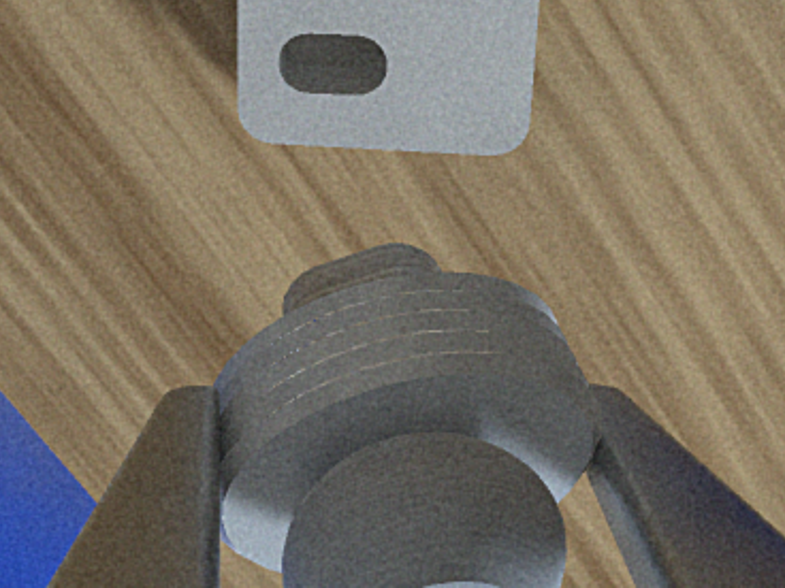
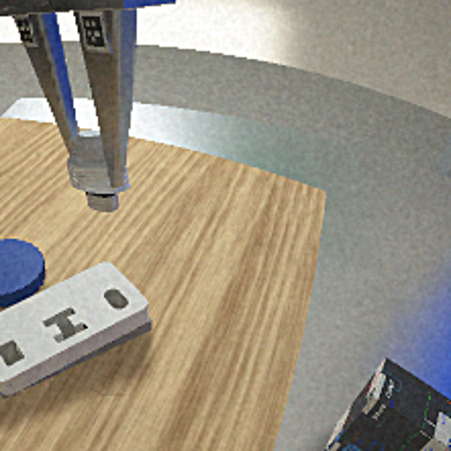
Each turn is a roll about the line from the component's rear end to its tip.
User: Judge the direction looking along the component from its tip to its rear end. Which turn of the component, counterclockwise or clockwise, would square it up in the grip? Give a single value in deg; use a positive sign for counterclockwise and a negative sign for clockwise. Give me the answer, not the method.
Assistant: 20
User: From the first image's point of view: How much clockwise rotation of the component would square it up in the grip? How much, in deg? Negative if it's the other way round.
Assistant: 20
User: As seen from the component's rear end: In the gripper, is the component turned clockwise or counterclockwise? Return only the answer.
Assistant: Counterclockwise
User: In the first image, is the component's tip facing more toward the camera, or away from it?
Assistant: Away
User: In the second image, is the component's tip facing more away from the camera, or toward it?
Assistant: Away
